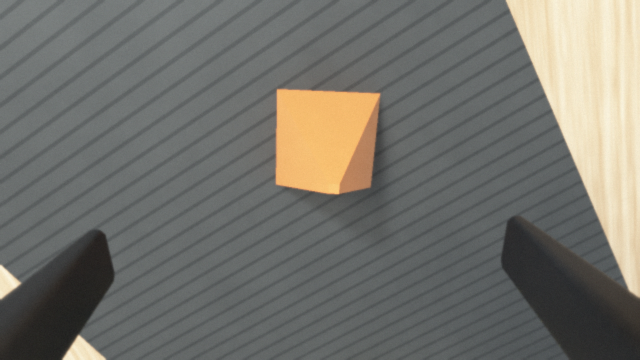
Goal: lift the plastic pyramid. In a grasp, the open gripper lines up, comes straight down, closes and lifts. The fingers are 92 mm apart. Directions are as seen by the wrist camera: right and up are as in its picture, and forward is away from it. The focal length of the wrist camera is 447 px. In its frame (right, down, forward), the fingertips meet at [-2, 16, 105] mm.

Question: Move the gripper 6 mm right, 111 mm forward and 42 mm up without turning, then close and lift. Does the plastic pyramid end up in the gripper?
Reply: No.

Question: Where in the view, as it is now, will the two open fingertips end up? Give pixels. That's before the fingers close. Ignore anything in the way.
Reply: [231, 127] and [422, 122]
